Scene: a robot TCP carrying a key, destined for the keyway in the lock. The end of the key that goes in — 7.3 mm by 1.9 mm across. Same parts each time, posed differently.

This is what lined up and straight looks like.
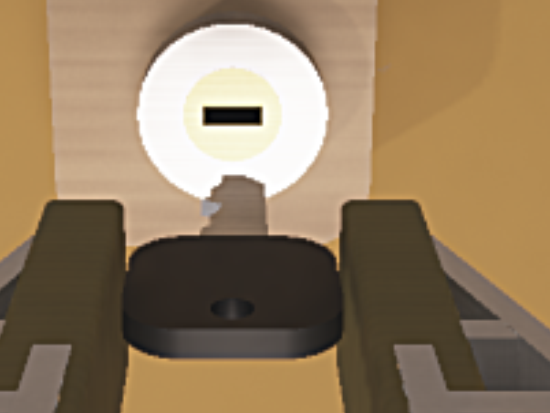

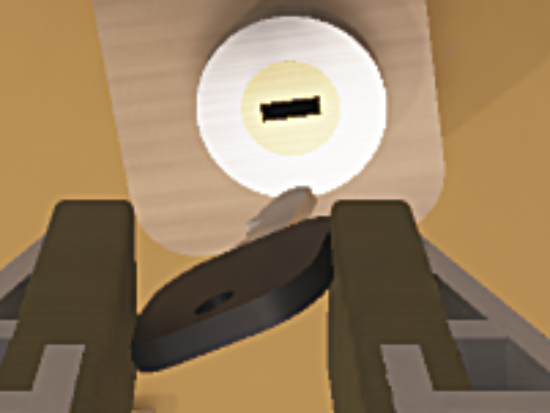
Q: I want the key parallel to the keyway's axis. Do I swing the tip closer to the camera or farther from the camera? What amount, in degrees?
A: Closer, 2 degrees
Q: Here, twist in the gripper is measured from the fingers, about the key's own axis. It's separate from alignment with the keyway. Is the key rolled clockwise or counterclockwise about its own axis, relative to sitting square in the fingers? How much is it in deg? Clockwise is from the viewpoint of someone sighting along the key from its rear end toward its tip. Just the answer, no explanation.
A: Counterclockwise, 27 degrees
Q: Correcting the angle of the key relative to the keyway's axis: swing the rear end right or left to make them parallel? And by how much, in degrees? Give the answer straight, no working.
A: Right, 9 degrees
